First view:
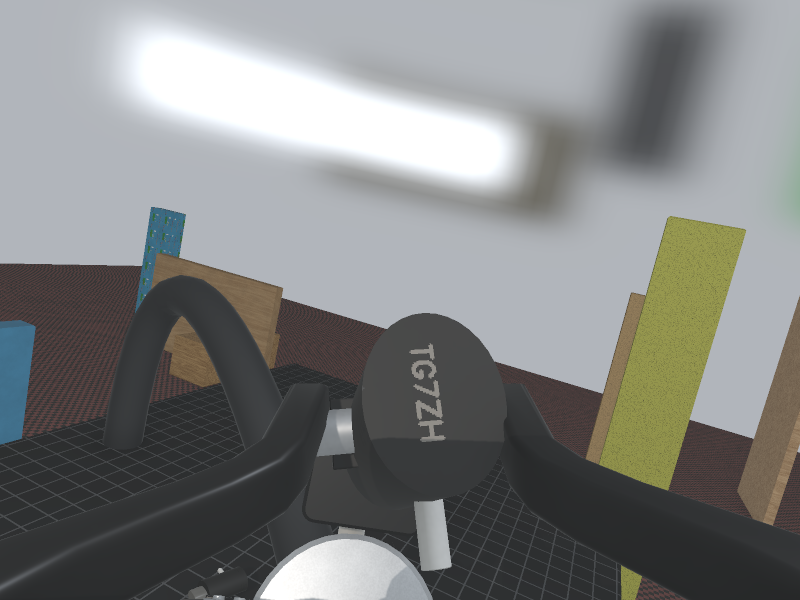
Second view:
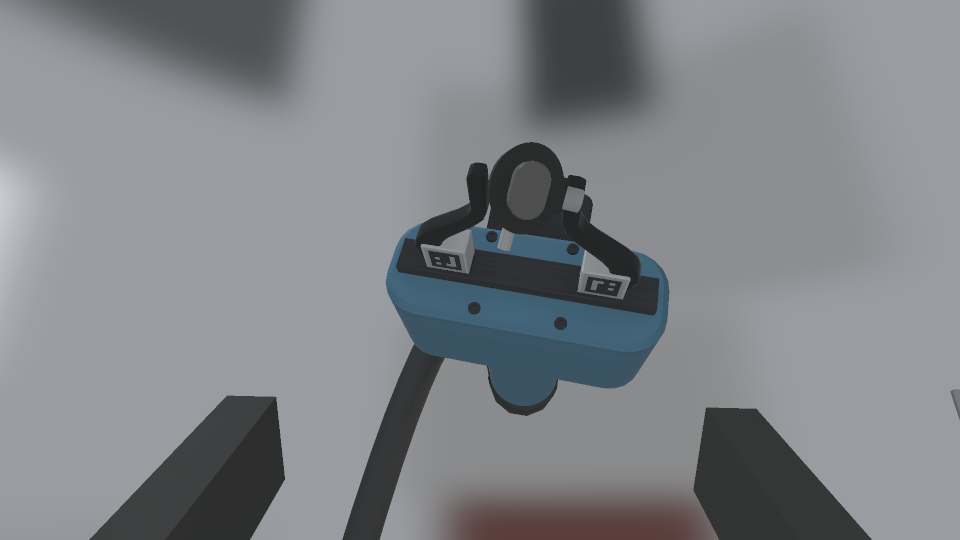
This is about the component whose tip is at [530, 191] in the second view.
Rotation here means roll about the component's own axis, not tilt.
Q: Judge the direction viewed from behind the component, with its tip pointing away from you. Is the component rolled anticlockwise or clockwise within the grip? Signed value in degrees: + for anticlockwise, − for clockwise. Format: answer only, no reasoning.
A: +7
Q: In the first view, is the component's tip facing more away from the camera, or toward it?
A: away
